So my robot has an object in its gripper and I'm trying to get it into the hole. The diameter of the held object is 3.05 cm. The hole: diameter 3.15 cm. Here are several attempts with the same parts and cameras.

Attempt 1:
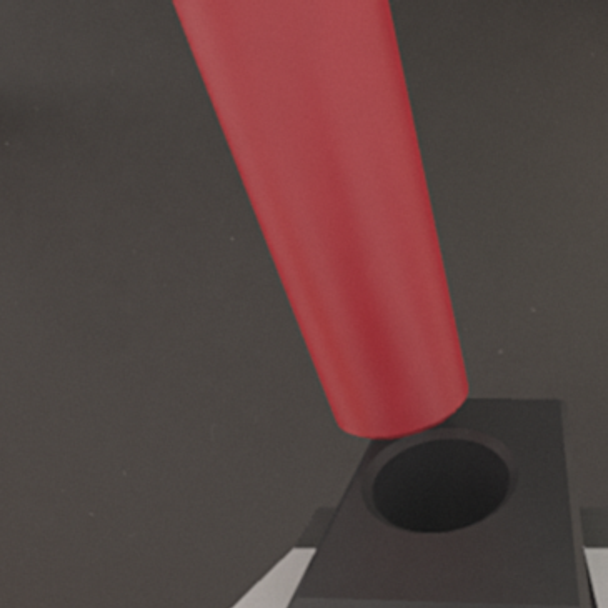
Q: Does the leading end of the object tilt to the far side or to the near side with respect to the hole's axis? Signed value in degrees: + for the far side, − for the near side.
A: -5
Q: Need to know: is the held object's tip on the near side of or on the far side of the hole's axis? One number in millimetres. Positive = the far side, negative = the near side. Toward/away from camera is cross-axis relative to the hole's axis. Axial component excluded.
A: +12
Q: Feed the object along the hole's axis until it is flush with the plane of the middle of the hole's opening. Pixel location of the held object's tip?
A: (411, 445)

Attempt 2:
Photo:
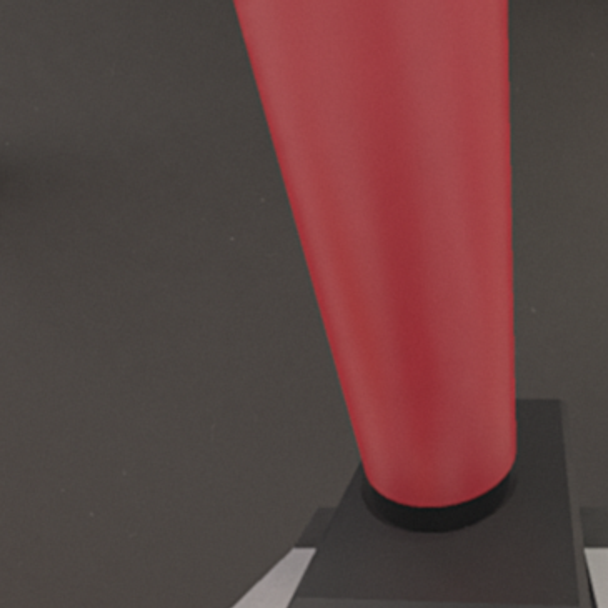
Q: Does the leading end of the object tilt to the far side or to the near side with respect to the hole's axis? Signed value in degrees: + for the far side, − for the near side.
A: +2
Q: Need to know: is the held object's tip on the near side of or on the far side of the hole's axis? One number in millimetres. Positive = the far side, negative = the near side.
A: -6
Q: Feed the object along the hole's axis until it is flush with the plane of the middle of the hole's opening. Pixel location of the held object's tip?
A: (446, 489)

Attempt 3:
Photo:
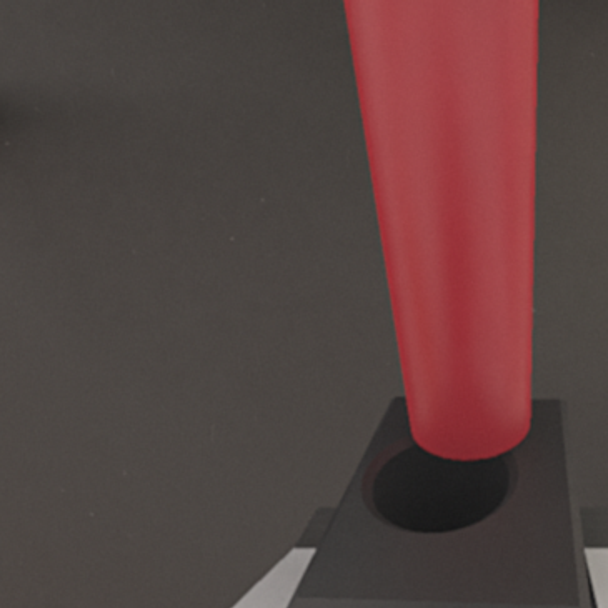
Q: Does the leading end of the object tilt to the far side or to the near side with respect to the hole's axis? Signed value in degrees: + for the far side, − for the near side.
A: 0
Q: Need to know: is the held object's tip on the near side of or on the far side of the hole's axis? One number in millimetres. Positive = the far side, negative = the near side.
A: +16
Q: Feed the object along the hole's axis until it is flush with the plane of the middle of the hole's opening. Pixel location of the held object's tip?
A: (471, 428)

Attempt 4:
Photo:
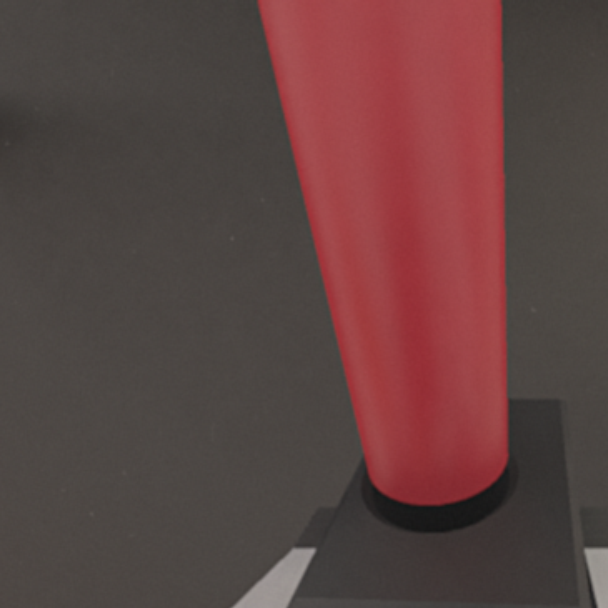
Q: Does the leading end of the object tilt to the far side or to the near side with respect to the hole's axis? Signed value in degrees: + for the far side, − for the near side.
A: 0
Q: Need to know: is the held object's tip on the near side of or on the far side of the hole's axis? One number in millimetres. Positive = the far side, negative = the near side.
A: 0
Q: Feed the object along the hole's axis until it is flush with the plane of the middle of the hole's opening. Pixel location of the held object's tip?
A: (441, 473)

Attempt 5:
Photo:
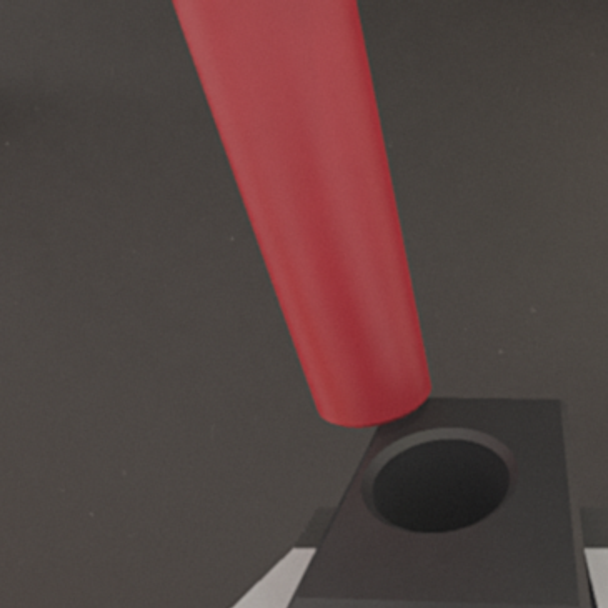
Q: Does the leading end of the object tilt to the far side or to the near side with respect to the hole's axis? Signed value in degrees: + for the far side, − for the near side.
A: -3
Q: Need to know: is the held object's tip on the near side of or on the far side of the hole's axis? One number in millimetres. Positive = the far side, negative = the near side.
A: +33
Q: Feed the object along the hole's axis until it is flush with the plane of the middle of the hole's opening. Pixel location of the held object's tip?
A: (379, 407)
